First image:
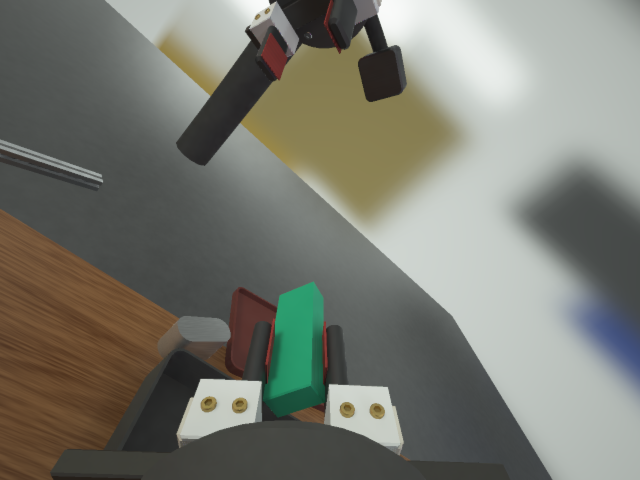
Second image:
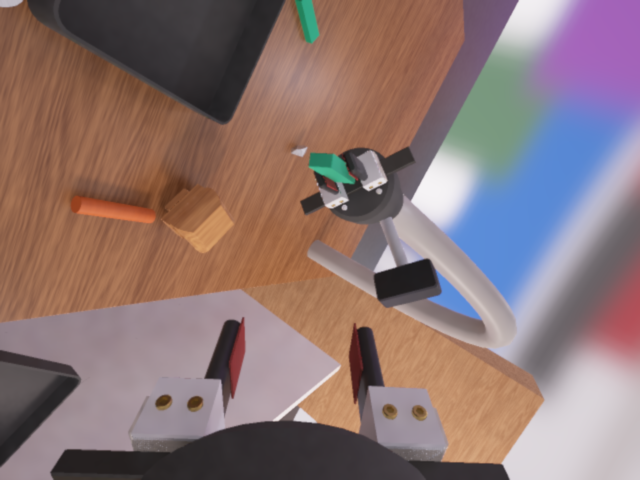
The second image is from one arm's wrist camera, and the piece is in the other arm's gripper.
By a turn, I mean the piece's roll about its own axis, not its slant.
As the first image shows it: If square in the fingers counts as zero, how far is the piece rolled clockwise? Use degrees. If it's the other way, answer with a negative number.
-31
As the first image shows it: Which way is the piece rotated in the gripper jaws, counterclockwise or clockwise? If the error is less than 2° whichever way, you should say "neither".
counterclockwise
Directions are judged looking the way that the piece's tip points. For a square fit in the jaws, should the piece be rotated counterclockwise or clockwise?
clockwise
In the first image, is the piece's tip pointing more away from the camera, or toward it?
away
